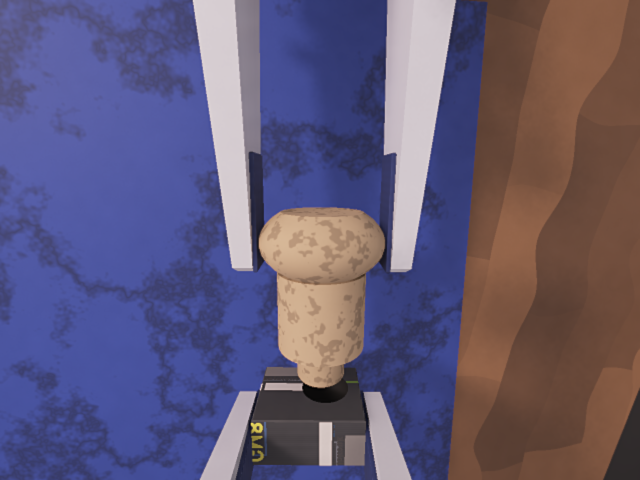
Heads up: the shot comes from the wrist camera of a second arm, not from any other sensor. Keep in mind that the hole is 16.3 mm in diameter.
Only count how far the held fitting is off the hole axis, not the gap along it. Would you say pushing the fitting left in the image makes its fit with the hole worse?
Yes

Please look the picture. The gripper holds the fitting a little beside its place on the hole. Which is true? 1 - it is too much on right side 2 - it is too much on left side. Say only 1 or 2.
2

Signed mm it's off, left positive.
2 mm

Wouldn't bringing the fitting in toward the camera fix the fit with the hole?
No

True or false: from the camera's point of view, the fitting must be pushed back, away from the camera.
True

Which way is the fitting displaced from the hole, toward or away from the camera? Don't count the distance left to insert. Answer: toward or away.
toward
